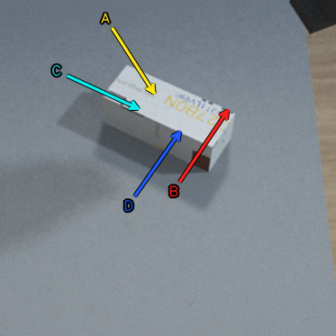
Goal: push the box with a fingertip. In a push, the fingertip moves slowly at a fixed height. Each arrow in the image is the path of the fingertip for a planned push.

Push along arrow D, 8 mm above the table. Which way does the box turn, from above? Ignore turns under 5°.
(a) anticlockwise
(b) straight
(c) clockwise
a
